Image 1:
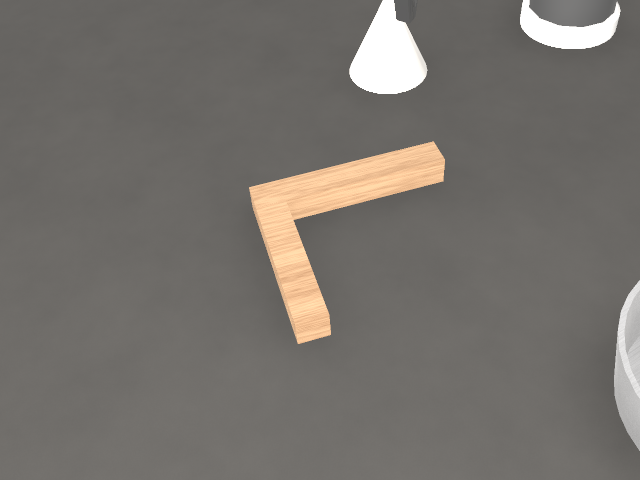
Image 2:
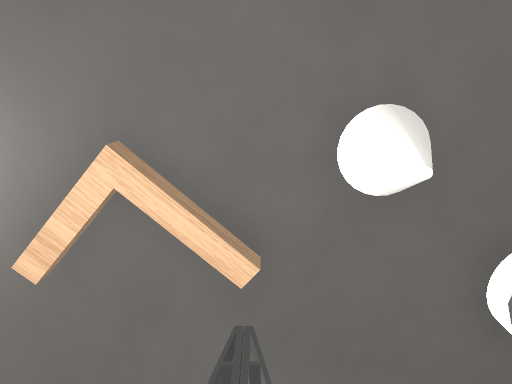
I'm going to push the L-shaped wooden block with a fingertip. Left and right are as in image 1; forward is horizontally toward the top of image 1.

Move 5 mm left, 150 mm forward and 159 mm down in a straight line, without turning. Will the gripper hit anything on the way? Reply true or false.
true
